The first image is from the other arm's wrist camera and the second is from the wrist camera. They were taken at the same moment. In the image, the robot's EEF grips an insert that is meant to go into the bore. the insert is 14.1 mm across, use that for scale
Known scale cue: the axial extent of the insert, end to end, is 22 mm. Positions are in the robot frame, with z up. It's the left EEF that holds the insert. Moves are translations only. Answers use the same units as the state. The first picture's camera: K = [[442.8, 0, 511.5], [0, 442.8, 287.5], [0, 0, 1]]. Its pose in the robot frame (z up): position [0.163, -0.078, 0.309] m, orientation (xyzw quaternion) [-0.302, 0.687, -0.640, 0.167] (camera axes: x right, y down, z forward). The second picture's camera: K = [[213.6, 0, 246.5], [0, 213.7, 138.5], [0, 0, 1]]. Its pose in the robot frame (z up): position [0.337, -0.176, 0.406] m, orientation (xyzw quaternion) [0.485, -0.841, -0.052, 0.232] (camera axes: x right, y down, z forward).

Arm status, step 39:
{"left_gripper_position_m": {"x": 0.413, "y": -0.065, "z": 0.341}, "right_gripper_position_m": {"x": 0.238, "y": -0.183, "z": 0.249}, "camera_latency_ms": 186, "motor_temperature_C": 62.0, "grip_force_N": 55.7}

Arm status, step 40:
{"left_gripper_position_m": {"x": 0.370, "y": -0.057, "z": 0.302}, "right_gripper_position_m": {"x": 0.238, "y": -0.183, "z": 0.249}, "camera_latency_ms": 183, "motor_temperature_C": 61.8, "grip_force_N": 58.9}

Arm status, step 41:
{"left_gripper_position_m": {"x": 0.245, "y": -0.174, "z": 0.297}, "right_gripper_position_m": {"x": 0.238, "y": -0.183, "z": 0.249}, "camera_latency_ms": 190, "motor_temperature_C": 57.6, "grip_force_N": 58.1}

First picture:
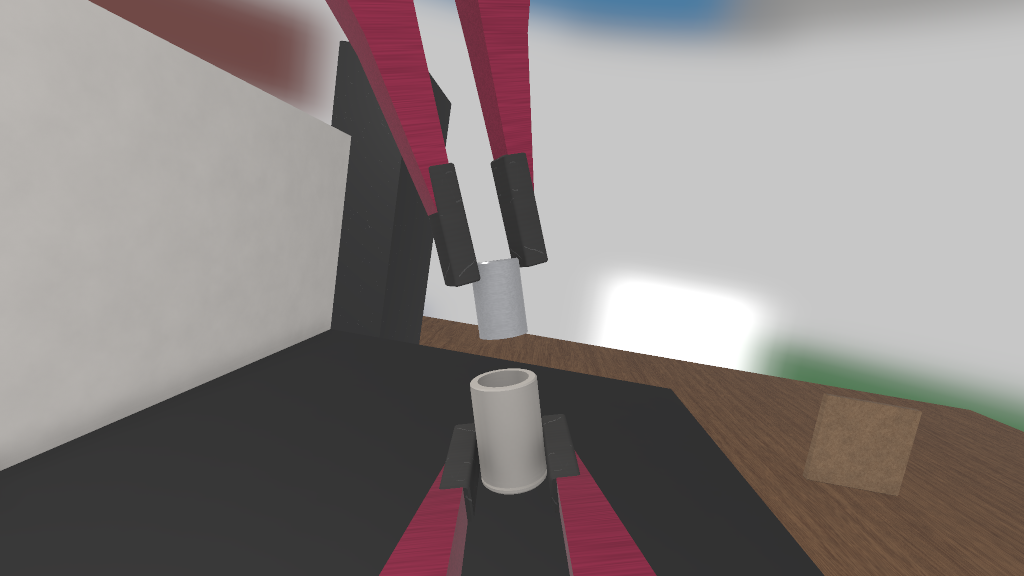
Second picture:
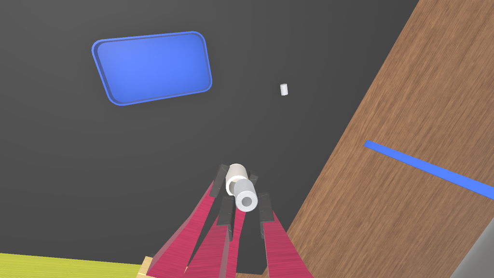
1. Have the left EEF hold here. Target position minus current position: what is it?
{"x": 0.000, "y": 0.000, "z": 0.000}
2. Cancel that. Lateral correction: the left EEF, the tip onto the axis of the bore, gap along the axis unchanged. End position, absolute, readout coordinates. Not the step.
{"x": 0.243, "y": -0.169, "z": 0.297}
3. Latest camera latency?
190 ms
